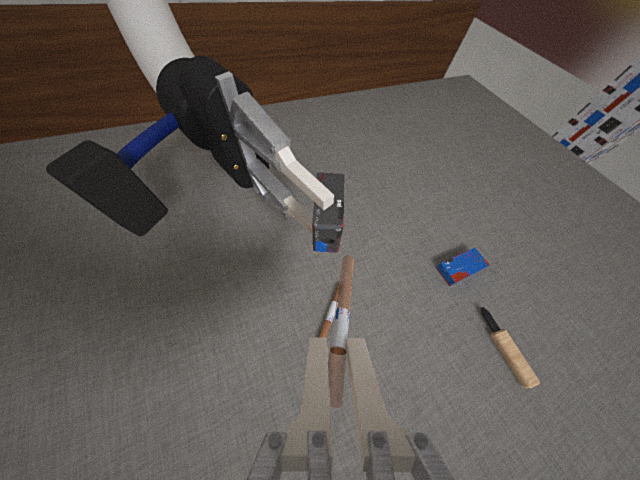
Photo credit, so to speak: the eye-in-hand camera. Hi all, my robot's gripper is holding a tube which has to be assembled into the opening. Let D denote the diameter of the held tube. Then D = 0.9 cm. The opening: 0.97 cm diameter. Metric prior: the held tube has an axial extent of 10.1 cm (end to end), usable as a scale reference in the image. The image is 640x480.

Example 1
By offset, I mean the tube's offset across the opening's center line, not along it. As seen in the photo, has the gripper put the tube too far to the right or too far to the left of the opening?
It has put it too far to the right.

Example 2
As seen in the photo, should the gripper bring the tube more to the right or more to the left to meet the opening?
It should bring it more to the left.

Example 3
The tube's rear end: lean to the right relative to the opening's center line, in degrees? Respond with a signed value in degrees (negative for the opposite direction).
-5

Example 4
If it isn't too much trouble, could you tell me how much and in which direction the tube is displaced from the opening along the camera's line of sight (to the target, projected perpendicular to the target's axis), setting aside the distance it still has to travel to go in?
21 mm away from the camera

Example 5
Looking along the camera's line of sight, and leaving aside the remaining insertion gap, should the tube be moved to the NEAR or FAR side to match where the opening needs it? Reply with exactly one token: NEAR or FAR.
NEAR

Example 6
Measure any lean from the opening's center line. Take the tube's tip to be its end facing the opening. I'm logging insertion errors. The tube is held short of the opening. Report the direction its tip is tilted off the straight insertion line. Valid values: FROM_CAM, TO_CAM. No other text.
FROM_CAM

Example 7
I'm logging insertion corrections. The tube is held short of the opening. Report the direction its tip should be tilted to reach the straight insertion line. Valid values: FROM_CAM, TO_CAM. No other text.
TO_CAM

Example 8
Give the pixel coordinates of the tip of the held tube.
[347, 259]

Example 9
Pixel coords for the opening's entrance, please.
[327, 242]

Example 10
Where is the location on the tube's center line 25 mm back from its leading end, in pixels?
[345, 282]

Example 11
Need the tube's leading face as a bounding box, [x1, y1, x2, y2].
[342, 255, 352, 263]

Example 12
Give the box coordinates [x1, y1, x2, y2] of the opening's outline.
[321, 238, 334, 245]

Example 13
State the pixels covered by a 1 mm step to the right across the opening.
1.4

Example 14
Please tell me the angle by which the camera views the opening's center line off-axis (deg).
62

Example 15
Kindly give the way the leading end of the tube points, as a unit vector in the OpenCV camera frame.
[0.16, -0.60, 0.78]

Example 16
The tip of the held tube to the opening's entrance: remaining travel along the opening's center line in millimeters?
4 mm

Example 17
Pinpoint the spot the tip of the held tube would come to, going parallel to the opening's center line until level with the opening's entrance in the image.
[347, 254]

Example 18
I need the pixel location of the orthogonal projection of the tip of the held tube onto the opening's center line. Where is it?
[327, 246]

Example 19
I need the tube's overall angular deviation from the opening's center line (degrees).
24
